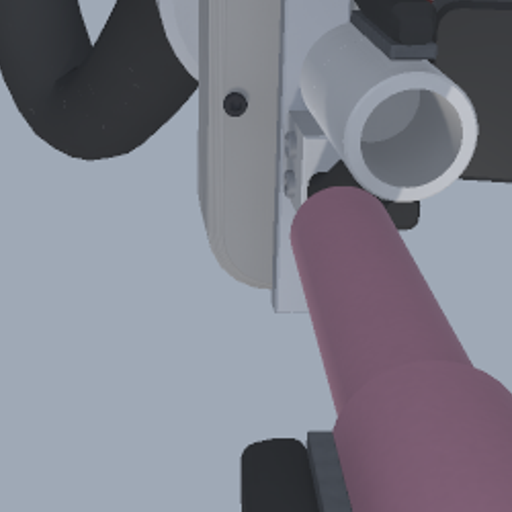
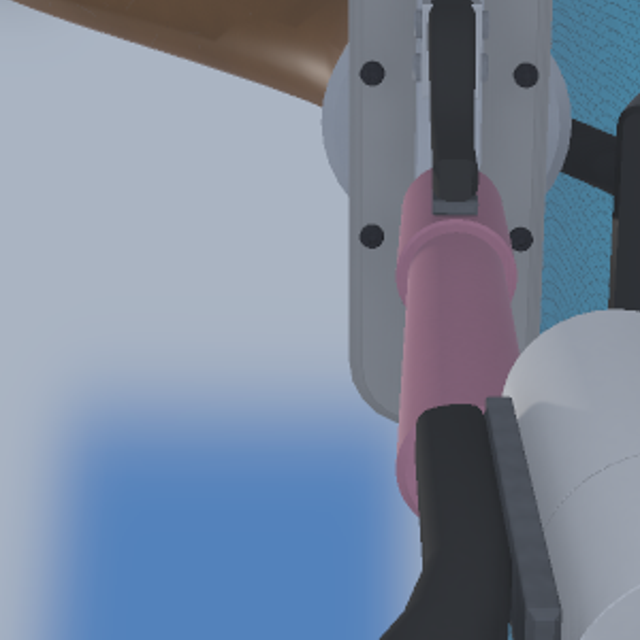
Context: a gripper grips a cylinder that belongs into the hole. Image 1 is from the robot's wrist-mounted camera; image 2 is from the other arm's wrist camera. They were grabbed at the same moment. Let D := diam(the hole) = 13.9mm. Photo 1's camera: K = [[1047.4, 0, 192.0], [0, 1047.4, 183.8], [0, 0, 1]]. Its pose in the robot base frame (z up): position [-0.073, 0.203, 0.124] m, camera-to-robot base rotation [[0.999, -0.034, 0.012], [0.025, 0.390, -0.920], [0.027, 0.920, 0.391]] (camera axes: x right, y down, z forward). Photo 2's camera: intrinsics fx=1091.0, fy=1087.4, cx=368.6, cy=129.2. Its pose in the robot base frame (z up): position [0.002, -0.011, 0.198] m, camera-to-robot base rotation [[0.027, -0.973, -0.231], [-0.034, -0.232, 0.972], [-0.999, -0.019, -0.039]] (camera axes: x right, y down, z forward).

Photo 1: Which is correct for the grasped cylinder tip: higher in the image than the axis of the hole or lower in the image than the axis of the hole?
lower
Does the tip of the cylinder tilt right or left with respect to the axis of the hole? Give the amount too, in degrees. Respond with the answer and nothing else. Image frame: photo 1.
4.8° right
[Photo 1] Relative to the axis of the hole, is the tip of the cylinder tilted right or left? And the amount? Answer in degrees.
4.8° right
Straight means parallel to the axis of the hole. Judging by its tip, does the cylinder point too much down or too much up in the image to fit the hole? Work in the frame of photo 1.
down
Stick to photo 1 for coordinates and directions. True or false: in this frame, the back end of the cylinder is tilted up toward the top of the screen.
True
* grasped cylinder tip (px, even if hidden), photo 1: [339, 231]
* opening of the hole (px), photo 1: [411, 139]
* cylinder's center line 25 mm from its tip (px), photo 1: [371, 310]
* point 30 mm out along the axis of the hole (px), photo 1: [492, 228]
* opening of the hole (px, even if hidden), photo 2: [607, 403]
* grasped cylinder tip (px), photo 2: [468, 476]
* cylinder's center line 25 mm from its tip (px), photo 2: [461, 361]
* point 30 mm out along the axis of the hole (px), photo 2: [551, 260]
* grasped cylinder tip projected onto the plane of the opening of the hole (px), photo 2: [472, 503]
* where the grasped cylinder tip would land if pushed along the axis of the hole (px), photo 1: [333, 220]
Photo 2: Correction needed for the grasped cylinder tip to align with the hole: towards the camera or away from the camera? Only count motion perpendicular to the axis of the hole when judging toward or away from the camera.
towards
